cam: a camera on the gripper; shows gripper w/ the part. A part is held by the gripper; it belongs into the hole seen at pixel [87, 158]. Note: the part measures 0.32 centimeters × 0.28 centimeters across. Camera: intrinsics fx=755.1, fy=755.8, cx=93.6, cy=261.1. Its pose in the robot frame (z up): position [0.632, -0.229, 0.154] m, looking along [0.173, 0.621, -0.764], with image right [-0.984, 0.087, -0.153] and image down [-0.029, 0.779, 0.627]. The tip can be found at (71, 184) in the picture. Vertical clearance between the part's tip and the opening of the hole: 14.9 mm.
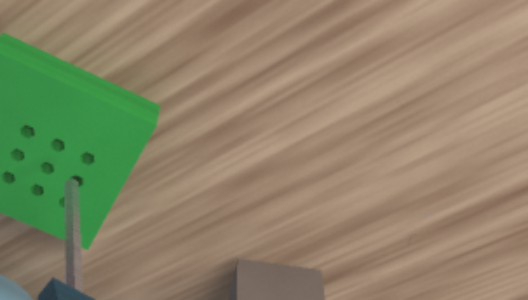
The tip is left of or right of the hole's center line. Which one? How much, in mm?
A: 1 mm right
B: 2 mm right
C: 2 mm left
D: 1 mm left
C
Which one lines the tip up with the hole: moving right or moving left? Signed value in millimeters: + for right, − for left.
2
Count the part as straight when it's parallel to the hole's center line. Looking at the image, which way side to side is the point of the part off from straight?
Left
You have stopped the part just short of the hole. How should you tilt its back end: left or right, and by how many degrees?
Left, 9°
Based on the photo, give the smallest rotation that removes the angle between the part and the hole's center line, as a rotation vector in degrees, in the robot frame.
[-4, 11, 0]
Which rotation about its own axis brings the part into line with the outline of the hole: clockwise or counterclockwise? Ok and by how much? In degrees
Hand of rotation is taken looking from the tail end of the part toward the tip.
Hard to tell from this view: probably between 10 degrees clockwise and 24 degrees counterclockwise. I'd look again from closer, or from another side.
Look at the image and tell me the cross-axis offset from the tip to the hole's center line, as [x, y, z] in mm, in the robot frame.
[-0.7, 2.8, 0.0]
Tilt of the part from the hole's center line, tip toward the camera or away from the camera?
away
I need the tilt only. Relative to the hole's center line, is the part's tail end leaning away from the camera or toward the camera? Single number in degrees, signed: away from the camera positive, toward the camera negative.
-8
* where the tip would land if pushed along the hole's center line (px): (83, 148)
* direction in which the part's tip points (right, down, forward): [-0.04, -0.56, 0.83]
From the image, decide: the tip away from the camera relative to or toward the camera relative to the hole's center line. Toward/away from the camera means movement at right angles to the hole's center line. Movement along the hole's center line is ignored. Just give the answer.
toward
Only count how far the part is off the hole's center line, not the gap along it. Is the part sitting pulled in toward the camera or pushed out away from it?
Pulled in toward the camera, 2 mm.
